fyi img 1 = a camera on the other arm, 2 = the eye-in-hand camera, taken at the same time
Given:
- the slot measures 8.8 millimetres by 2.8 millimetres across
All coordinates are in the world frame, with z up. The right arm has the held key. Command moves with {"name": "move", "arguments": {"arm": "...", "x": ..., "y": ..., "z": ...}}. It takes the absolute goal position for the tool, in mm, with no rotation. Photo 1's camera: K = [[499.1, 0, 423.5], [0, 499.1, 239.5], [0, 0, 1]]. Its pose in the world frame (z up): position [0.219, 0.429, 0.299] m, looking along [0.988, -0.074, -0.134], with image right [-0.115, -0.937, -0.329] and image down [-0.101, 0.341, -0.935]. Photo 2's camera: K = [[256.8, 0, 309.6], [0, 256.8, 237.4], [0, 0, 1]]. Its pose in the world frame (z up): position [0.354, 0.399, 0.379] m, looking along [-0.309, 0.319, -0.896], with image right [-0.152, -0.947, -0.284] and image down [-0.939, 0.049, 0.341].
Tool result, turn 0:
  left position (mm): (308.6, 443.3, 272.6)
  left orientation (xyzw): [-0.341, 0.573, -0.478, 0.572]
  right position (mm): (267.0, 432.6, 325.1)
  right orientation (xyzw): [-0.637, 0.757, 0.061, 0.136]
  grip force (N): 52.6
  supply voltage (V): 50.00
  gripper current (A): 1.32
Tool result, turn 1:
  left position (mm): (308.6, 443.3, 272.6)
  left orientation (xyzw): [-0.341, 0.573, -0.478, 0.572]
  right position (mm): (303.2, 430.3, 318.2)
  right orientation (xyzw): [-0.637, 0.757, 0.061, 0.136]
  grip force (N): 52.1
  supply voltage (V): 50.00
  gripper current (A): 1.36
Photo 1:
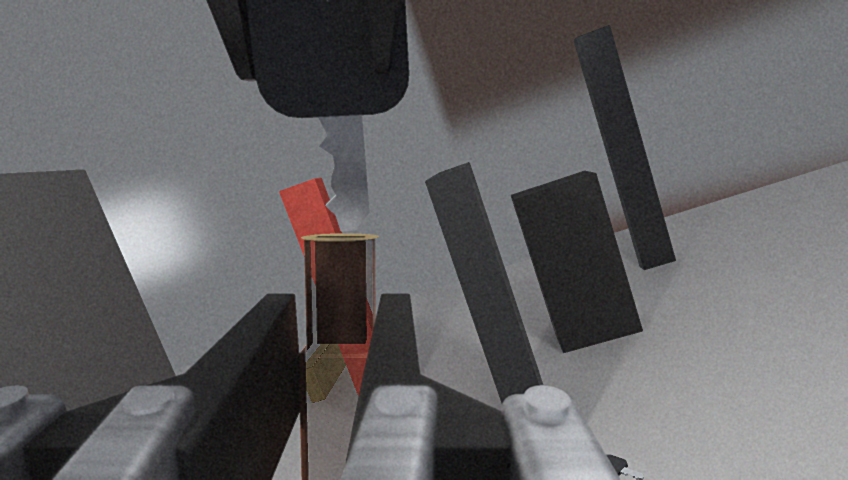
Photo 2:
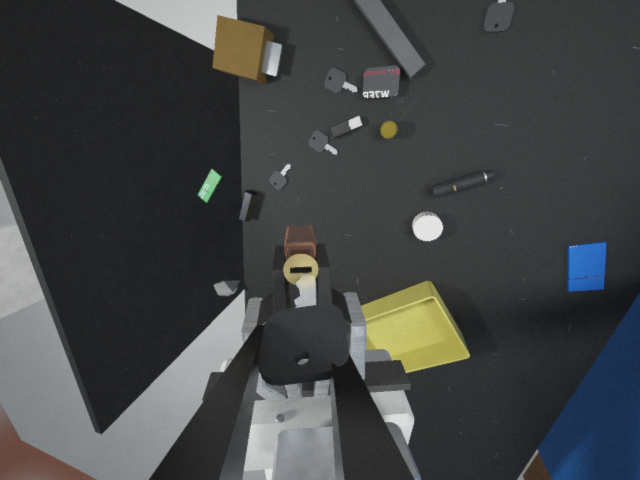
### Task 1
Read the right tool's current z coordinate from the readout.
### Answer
318.2 mm
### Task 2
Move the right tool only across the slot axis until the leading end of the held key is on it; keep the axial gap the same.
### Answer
{"name": "move", "arguments": {"arm": "right", "x": 305.7, "y": 431.7, "z": 318.7}}
